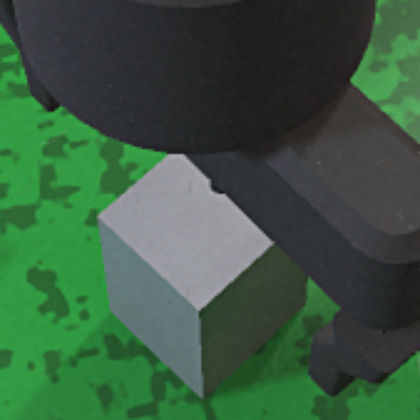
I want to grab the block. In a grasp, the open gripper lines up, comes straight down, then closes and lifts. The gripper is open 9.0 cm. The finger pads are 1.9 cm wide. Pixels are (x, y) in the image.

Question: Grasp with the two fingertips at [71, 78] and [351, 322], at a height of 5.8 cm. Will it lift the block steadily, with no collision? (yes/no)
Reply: no
